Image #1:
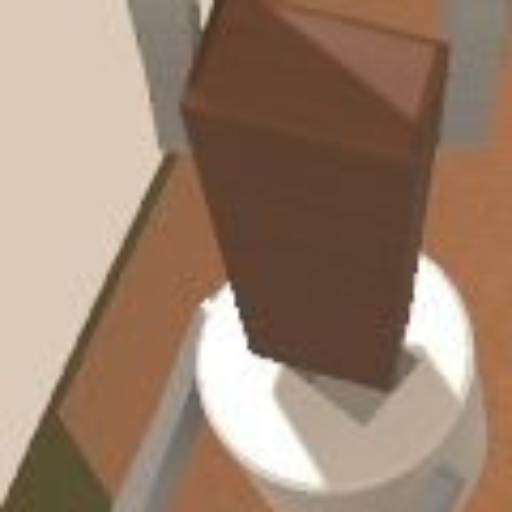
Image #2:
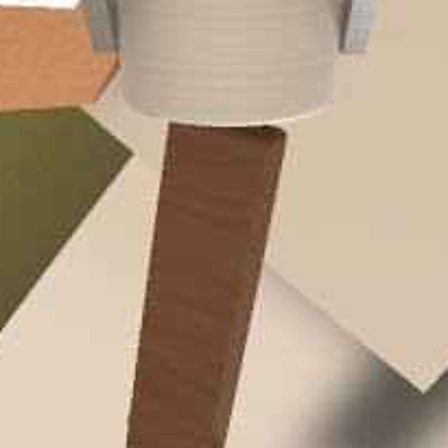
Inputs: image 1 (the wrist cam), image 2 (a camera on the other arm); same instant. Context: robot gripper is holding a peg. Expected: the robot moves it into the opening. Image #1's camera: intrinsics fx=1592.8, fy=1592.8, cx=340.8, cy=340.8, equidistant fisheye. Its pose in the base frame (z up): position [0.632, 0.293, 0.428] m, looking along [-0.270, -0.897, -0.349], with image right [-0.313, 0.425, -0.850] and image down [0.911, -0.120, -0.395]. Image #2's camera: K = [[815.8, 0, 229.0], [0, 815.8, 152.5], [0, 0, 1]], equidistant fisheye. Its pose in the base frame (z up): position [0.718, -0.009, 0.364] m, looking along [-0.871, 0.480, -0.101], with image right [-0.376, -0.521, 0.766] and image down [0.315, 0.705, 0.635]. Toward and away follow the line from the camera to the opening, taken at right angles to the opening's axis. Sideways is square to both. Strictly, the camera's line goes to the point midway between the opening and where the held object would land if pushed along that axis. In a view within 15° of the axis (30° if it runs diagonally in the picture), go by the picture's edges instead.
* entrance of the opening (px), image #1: (335, 349)
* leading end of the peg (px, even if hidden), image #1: (330, 337)
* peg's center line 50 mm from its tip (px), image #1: (325, 247)
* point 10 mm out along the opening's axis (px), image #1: (327, 329)
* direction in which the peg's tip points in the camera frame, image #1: [0.01, 0.22, 0.97]
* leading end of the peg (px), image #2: (230, 121)
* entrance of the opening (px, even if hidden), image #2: (230, 93)
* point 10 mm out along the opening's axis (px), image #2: (230, 138)
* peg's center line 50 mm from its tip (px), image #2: (196, 321)
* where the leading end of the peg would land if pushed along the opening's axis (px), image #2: (230, 93)
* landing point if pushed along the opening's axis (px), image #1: (335, 349)
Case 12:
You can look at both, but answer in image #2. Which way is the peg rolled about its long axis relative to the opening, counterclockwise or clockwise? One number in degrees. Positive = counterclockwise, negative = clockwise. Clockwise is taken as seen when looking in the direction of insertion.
24
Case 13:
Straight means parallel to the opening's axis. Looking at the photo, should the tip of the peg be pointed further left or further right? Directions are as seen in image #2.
It should be pointed further left.
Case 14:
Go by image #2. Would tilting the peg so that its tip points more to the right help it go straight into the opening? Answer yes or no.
no
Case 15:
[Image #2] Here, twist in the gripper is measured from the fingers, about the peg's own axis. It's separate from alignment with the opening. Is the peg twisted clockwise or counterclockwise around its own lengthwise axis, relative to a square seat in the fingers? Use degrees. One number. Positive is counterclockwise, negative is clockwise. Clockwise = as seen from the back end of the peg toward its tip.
-16
